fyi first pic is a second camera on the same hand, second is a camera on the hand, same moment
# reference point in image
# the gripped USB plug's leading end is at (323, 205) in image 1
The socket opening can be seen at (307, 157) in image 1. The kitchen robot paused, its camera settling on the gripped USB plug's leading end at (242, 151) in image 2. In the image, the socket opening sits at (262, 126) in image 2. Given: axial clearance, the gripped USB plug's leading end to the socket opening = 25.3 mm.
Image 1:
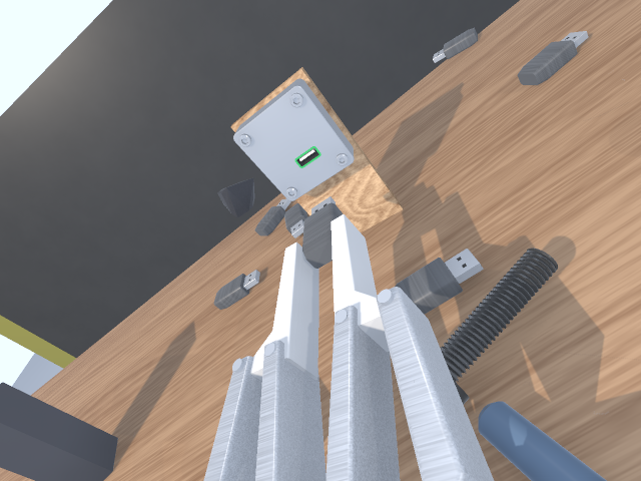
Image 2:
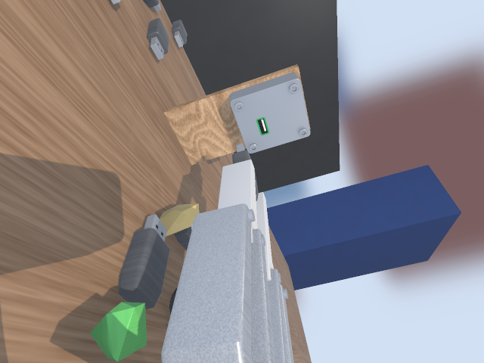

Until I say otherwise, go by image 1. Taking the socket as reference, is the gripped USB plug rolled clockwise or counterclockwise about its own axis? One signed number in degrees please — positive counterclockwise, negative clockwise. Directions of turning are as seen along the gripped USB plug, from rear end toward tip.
0
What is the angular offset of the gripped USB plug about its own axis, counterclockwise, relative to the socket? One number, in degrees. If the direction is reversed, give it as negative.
0
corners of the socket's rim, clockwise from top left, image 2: (257, 120), (263, 118), (268, 132), (261, 134)
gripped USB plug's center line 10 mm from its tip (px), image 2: (243, 160)
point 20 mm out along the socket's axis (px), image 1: (305, 174)
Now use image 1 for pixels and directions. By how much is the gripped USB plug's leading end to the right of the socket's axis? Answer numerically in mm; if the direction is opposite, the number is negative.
11
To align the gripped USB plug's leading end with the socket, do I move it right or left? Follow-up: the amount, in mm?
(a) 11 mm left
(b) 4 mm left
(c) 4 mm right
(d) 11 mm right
a
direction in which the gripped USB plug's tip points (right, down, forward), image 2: [-0.07, -0.66, 0.75]
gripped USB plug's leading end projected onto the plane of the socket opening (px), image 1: (325, 181)
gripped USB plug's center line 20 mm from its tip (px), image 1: (323, 227)
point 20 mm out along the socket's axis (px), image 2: (266, 140)
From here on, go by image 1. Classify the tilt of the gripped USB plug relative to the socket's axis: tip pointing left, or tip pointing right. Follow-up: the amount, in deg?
2° left
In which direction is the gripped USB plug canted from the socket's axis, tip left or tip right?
left
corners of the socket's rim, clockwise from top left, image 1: (296, 160), (314, 147), (319, 154), (301, 166)
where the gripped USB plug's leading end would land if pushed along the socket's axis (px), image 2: (240, 132)
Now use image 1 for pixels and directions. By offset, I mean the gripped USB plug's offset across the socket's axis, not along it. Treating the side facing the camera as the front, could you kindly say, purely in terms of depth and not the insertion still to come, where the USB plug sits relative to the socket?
Behind it
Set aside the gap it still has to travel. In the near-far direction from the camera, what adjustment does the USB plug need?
Move it nearer the camera.
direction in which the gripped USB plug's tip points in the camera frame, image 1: [0.00, -0.58, 0.81]
